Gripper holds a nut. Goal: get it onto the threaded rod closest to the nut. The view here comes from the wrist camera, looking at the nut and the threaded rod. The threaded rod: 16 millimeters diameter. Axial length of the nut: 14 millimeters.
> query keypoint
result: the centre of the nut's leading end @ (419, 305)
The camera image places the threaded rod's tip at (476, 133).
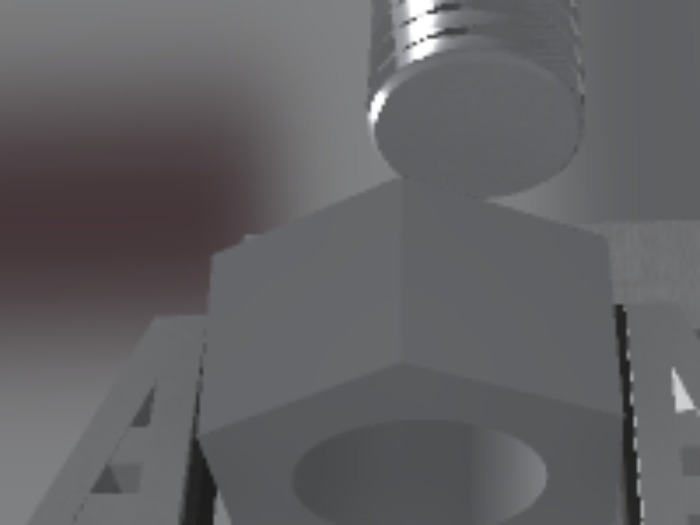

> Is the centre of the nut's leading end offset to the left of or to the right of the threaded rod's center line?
Left
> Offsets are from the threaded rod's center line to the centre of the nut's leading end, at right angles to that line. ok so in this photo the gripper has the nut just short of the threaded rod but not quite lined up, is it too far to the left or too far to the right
too far to the left
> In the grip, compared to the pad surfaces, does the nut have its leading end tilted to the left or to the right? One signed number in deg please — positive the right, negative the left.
-1.2
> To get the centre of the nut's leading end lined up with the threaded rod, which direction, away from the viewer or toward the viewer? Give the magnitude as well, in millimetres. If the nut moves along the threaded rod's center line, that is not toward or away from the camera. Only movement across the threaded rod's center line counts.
Toward, 5.0 mm
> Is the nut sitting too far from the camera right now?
Yes
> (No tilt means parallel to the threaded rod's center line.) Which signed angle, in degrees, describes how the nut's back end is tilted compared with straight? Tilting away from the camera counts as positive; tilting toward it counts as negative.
+2.7°
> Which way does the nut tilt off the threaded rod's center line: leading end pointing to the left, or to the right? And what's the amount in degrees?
Left, 1.4 degrees
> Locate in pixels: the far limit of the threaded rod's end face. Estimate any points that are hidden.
(474, 199)
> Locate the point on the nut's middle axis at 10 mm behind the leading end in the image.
(419, 432)
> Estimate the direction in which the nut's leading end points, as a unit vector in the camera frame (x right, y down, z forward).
[-0.06, -0.83, 0.56]
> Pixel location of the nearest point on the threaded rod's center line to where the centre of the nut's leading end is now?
(477, 261)
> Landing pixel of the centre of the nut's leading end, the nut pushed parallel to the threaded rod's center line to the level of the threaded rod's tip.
(422, 178)
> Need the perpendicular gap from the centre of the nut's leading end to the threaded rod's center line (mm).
6.3 mm
